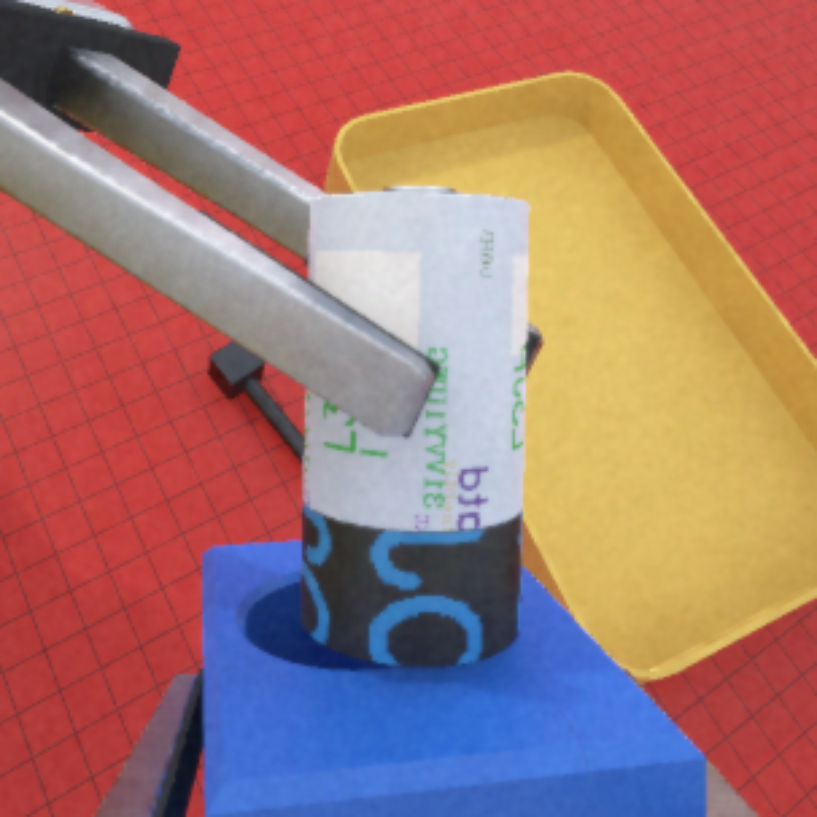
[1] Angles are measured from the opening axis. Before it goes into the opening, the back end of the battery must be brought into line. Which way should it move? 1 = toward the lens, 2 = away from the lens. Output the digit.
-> 1

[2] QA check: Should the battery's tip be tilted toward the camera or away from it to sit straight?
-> The tip should be tilted 3° away from the camera.

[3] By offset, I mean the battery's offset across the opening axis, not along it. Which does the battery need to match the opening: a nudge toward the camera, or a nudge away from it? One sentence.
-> It needs a nudge away from the camera.

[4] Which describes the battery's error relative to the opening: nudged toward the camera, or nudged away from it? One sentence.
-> It's nudged toward the camera.

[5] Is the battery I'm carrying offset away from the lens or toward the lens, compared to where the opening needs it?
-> It's offset toward the lens.

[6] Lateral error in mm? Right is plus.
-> 6.7 mm
